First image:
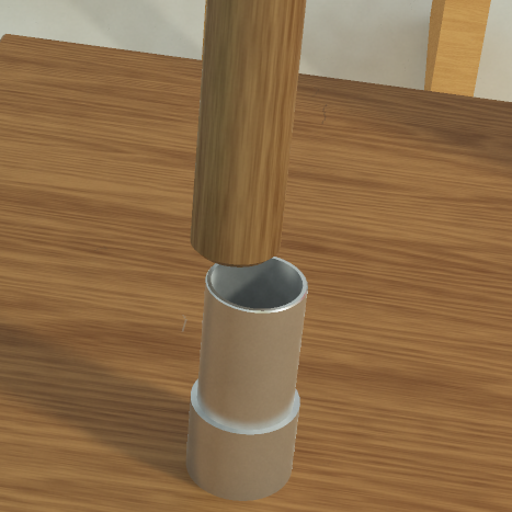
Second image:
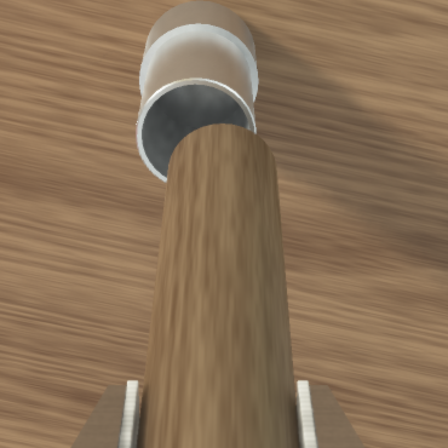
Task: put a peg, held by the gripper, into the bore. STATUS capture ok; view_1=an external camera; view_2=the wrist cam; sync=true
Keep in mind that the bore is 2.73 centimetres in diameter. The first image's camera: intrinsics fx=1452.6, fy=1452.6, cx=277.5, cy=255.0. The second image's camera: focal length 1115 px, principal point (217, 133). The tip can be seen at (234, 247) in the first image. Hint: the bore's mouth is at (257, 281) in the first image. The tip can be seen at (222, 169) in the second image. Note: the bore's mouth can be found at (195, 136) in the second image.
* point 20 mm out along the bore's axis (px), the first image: (262, 224)
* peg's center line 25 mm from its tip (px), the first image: (241, 172)
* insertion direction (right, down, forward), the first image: [-0.09, 0.83, 0.56]
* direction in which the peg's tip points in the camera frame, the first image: [-0.09, 0.87, 0.49]
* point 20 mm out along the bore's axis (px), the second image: (194, 166)
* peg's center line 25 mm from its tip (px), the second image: (221, 219)
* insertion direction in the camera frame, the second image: [0.00, -0.35, 0.94]
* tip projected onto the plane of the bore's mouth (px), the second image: (222, 157)
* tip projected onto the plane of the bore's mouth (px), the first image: (232, 269)

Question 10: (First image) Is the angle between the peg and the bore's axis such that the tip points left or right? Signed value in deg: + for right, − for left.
0

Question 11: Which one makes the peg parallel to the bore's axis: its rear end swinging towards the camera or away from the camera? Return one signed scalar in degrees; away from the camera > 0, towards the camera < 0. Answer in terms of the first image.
-4

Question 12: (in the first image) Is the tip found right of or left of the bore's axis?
left

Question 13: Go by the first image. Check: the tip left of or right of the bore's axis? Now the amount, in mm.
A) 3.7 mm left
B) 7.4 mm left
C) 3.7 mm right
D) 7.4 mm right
B

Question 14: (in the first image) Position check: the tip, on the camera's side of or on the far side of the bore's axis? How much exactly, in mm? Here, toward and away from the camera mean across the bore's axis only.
4.8 mm to the far side

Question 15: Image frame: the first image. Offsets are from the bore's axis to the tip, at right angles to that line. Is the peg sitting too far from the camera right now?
Yes

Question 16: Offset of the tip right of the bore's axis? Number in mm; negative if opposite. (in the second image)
6.8

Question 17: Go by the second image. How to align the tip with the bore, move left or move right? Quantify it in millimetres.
6.8 mm left
